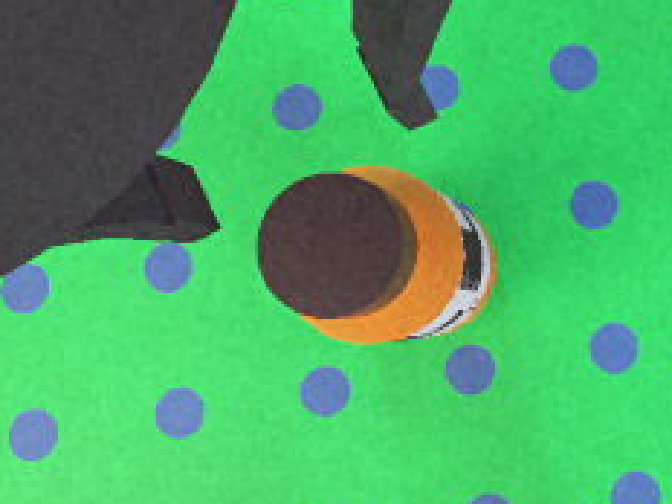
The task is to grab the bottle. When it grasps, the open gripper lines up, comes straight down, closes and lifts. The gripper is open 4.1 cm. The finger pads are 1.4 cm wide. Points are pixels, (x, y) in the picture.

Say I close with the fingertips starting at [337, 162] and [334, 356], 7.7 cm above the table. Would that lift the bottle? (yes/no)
yes
